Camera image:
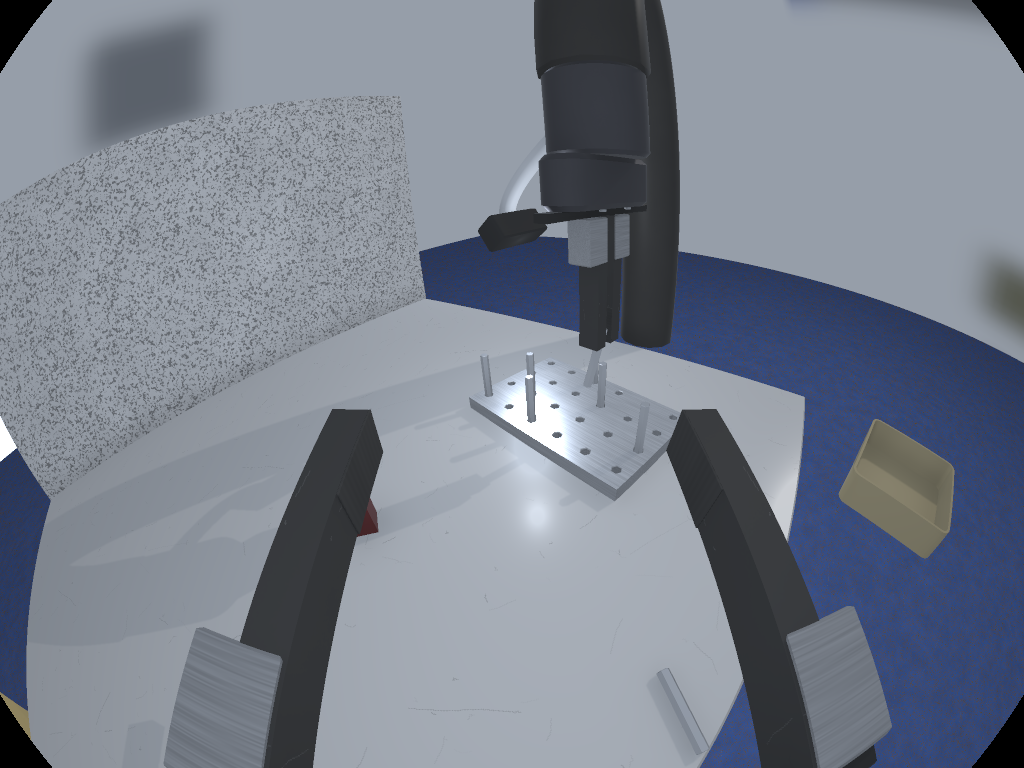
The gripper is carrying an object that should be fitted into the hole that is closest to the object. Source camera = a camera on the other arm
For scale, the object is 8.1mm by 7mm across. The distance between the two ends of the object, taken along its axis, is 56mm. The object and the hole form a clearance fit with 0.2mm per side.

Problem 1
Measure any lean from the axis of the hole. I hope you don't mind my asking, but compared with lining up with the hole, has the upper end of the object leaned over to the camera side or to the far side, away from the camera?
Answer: Camera side

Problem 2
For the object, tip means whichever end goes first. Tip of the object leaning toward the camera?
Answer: No

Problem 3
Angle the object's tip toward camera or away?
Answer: toward

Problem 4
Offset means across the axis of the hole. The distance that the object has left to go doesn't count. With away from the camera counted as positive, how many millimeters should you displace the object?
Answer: 3 mm

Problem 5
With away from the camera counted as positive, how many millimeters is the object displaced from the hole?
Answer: -3 mm

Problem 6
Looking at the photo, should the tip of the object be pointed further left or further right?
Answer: It should be pointed further right.

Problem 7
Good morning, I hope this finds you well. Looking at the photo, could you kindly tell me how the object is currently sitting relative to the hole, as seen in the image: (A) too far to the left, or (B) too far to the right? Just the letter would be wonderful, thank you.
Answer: B

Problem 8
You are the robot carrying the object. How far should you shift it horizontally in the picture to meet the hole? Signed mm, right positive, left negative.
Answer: -5 mm
